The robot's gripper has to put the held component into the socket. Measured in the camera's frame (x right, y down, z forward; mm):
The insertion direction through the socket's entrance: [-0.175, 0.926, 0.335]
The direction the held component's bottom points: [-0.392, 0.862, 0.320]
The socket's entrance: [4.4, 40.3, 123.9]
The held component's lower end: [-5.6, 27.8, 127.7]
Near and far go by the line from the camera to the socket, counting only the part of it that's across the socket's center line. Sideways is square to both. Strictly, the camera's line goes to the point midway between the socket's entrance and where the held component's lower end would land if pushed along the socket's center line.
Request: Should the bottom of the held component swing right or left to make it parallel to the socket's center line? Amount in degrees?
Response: right, 13°
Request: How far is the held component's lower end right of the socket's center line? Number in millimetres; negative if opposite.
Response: -12.6
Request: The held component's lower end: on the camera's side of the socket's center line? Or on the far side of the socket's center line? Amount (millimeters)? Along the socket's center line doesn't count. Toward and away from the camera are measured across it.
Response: far side, 6.4 mm
